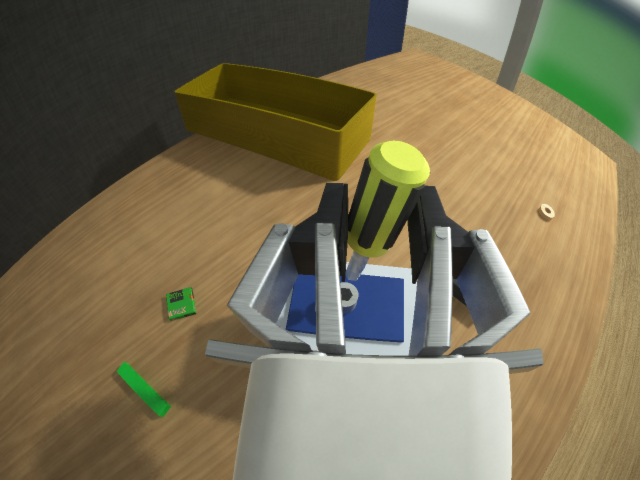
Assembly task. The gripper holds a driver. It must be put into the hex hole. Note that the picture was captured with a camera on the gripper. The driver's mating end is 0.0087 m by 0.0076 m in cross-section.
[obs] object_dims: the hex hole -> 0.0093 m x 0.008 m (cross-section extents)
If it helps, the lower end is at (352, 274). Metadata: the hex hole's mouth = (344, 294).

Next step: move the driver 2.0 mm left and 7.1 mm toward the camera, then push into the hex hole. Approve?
Not yet. Swing the driver's back end 6.4 degrees left, pivoting on its lower end. Then make that move, and guide it straight in.
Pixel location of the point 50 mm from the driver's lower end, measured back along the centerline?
(376, 219)
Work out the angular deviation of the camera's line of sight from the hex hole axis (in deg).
25.5 degrees
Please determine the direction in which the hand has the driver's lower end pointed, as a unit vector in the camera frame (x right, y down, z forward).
[-0.12, 0.56, 0.82]
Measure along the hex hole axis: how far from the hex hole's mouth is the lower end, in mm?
11.6 mm
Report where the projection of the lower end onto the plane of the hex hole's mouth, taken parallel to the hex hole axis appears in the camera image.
(350, 284)
